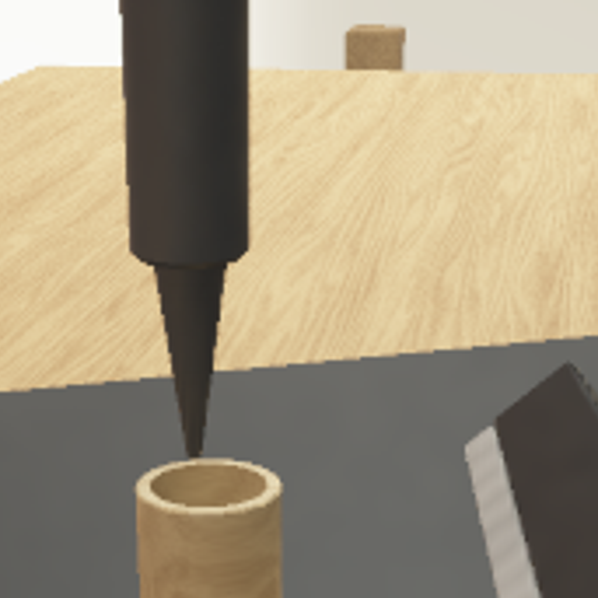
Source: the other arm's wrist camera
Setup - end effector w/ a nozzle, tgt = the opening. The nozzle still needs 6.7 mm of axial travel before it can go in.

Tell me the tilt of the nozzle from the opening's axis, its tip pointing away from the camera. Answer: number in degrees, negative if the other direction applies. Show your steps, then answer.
If it were straight, the nozzle would be seen about 70° from end-on
It's seen about 70° from end-on
Its tail end leans 70 - 70 = 0°
Answer: 0
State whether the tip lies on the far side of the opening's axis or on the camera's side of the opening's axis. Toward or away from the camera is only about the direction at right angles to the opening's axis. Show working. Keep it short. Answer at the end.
Tip at (194, 456), opening at (208, 484)
Gap along the axis ≈ 6.7 mm
Pushed straight in, it lands at (195, 497)
Its miss has a component of 12.2 px towards the camera
Scale that way ≈ 2.36 px/mm
Offset = 12.2 / 2.36 = 5.2 mm
Answer: Camera's side
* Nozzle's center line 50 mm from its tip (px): (186, 110)
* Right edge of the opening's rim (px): (267, 483)
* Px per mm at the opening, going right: 6.2
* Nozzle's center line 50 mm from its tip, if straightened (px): (186, 110)
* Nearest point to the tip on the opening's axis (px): (207, 444)
